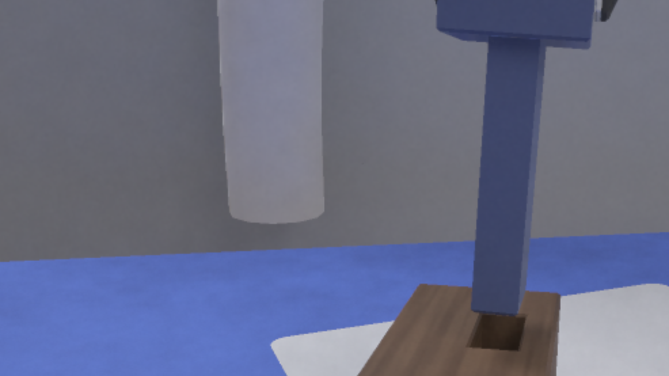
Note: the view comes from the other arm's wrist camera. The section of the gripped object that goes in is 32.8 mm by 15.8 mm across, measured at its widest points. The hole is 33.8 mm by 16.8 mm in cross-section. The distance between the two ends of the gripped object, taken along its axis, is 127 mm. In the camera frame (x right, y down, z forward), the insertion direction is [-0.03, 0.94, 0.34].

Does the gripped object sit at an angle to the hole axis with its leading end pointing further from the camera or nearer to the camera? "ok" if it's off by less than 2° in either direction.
Nearer

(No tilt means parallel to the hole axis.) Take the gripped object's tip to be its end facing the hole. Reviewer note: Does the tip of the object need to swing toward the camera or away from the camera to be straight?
The tip needs to swing 5° away from the camera.

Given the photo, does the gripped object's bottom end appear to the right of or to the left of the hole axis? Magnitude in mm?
0 mm

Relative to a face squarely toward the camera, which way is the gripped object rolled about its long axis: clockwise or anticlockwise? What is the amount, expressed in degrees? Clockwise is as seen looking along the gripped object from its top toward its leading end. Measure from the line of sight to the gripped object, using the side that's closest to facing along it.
5° clockwise

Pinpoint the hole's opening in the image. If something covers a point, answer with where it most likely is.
(499,329)

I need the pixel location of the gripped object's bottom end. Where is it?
(499,302)

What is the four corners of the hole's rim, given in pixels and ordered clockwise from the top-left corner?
(482,311), (526,314), (517,350), (468,346)

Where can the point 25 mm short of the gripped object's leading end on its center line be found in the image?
(504,233)

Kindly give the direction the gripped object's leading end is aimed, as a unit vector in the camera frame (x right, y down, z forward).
[-0.07, 0.96, 0.26]

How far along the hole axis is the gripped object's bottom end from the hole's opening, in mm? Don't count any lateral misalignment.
11 mm
